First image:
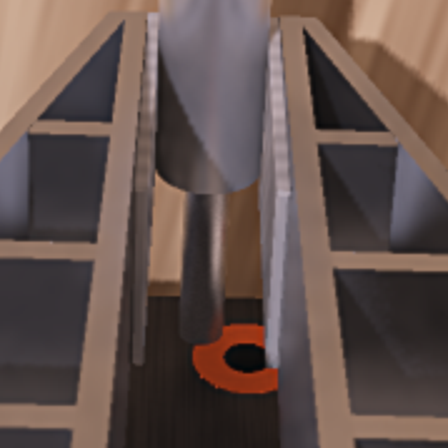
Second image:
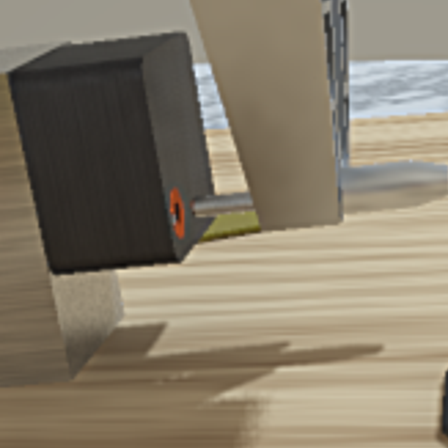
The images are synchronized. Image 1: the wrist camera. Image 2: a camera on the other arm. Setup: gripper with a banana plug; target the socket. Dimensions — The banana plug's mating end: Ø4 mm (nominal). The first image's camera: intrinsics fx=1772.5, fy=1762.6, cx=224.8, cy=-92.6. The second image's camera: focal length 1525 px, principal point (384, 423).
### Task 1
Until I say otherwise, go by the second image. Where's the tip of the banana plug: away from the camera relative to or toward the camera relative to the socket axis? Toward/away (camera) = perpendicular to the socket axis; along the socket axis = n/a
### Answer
away

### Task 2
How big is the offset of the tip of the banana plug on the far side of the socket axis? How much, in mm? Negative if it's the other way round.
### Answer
+4.2

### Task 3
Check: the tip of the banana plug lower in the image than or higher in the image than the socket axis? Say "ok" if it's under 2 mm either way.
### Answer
ok

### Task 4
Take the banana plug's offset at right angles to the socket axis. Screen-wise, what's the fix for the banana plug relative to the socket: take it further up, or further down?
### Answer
Take it further down on the screen.

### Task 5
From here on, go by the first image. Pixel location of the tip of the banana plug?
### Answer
(200, 336)

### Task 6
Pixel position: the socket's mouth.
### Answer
(247, 358)

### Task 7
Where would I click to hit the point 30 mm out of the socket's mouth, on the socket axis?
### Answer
(263, 67)

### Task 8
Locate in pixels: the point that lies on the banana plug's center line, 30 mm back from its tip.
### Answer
(213, 42)

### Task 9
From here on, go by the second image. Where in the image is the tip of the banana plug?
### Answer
(193, 207)

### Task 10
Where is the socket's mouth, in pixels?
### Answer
(177, 213)

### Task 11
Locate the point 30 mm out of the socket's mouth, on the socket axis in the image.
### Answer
(327, 197)

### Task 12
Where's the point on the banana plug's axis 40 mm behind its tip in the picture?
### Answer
(392, 186)

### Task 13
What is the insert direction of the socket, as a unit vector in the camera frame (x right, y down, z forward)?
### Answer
[-0.99, 0.09, 0.13]

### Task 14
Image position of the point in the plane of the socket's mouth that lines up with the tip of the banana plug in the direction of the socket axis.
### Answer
(182, 208)

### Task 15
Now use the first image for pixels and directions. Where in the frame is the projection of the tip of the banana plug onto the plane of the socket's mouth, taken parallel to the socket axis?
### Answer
(199, 356)
